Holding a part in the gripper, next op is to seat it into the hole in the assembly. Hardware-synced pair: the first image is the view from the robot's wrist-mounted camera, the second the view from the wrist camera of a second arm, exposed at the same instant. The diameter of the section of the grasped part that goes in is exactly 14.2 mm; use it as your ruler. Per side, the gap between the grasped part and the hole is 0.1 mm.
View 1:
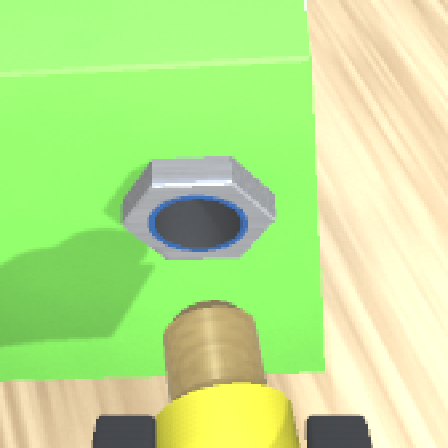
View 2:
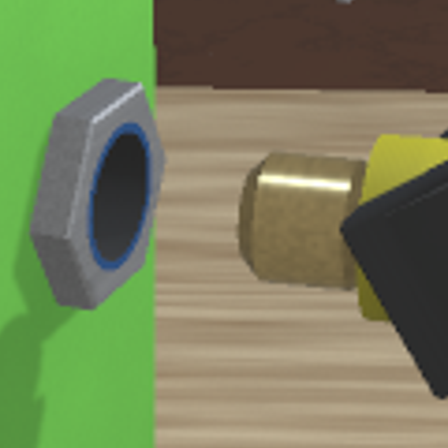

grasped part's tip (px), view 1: [207, 318]
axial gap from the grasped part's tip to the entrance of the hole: 15 mm
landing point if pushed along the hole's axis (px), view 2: [125, 194]
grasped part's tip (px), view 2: [249, 214]
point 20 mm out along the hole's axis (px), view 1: [198, 354]
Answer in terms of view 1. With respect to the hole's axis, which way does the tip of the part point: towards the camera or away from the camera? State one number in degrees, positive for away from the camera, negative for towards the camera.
1
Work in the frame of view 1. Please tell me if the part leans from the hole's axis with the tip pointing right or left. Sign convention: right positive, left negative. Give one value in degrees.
-8
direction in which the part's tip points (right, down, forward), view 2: [-0.97, -0.07, 0.24]
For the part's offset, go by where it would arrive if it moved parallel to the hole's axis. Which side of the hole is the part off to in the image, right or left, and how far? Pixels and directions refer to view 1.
Right, 1 mm
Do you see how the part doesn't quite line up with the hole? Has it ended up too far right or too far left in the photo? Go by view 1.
It's ended up too far right.
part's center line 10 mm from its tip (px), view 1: [217, 389]
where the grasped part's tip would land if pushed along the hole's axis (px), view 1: [206, 224]
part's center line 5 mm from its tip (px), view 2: [294, 218]
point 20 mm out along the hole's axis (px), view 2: [289, 224]
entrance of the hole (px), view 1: [197, 223]
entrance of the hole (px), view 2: [120, 196]
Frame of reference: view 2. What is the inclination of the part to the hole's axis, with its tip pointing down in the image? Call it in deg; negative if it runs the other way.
4
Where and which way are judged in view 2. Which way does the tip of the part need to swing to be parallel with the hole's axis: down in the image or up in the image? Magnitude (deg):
4 deg up
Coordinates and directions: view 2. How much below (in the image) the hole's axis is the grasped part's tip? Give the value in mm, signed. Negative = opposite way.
0
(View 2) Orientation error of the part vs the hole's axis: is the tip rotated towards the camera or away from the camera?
towards
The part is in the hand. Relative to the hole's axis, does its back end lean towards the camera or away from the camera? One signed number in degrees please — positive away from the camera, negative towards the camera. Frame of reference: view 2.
7
